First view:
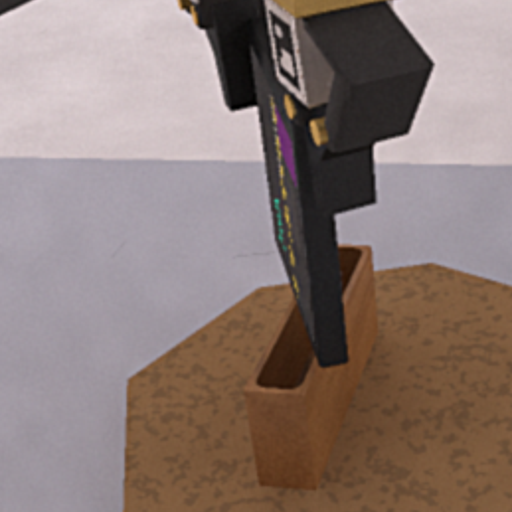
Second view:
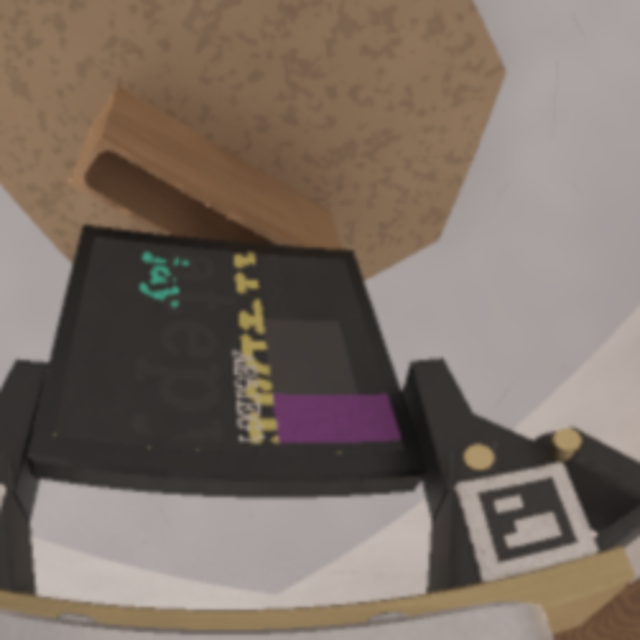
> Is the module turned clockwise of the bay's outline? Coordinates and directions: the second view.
No.
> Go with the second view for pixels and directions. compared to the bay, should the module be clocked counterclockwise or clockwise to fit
clockwise
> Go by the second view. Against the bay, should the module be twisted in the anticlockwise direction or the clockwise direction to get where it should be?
clockwise
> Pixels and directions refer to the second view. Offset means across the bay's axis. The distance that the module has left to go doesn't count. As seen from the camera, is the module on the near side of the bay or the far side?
far
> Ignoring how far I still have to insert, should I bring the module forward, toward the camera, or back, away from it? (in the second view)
I should bring it forward.
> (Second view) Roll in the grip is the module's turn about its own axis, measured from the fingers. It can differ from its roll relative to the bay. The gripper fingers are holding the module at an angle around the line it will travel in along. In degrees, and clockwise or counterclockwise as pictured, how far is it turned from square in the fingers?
9 degrees, clockwise
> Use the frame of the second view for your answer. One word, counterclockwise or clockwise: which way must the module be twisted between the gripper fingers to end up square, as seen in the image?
counterclockwise
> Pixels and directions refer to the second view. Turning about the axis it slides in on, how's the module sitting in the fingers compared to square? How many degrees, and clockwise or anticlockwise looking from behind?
9 degrees clockwise
